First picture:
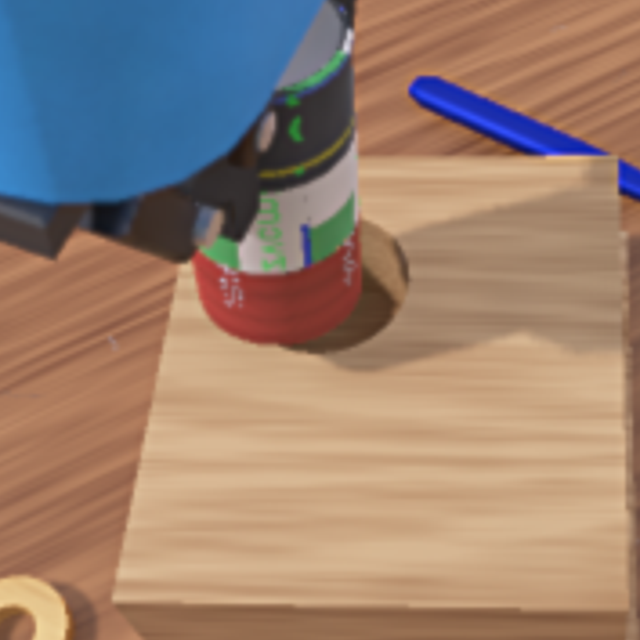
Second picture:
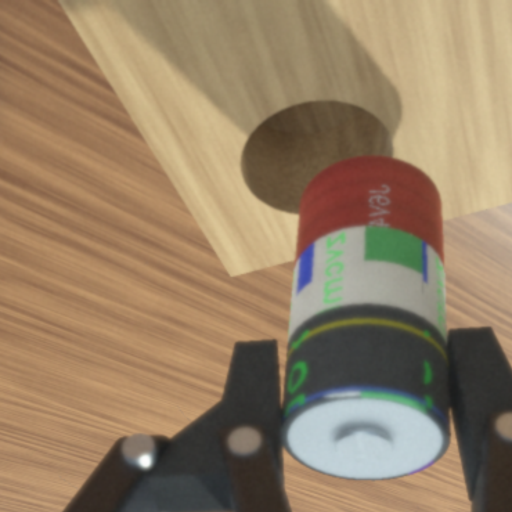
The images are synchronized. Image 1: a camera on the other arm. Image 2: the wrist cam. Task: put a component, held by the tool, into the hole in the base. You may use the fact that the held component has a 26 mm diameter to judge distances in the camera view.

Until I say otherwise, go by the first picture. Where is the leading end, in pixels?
(280, 283)
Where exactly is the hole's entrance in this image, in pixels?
(324, 281)
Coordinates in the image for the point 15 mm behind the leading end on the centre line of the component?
(273, 218)
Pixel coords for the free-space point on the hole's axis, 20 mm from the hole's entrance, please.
(304, 208)
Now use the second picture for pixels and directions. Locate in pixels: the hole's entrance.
(316, 162)
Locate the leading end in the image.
(369, 209)
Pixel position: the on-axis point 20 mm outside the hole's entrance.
(325, 243)
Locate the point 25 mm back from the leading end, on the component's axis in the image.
(367, 315)
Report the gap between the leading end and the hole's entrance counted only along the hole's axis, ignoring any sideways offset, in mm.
11
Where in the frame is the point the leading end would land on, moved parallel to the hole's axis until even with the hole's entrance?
(363, 166)
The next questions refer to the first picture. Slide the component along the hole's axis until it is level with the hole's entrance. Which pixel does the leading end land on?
(293, 321)
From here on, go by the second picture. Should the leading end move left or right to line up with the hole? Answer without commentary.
Left
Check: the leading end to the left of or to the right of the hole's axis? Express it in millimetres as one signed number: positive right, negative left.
+9
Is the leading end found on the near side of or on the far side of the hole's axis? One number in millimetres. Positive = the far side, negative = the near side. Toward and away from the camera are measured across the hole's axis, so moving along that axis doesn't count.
+3
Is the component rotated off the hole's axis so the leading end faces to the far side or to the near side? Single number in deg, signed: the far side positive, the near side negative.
+5
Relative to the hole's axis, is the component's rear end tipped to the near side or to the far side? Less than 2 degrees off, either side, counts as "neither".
Near side
